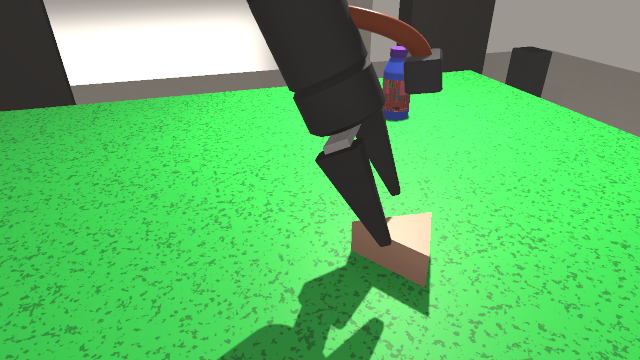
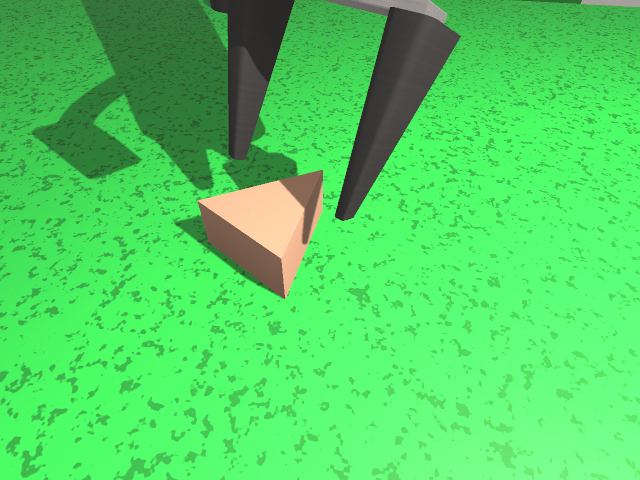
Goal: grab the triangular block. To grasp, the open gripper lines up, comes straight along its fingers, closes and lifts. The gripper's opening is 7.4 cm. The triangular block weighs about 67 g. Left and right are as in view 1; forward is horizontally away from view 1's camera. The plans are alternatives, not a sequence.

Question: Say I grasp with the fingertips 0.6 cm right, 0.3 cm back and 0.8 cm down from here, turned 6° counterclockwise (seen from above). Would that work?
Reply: No

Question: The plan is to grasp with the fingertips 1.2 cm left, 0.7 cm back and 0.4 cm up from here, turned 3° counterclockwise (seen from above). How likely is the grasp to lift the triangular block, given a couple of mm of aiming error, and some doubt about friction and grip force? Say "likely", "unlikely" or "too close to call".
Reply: unlikely

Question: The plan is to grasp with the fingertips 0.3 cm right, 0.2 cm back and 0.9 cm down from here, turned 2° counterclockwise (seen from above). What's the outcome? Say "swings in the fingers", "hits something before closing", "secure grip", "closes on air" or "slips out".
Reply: slips out

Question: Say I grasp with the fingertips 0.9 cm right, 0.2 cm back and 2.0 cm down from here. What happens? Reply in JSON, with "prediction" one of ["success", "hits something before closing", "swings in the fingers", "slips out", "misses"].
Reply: {"prediction": "success"}

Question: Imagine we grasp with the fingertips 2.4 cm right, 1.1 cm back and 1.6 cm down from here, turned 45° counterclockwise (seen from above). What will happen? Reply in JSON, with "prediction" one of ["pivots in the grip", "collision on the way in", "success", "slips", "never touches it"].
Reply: {"prediction": "slips"}

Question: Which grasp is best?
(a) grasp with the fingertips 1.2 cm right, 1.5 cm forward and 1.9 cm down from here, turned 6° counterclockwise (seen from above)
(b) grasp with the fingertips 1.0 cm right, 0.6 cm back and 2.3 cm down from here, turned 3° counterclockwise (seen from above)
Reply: (b)

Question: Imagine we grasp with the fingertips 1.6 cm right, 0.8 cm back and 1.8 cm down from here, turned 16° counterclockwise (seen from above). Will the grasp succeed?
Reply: Yes.

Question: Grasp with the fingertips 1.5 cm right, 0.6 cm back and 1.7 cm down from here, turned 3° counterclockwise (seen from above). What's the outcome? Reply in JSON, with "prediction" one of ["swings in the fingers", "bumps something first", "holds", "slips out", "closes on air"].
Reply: {"prediction": "holds"}
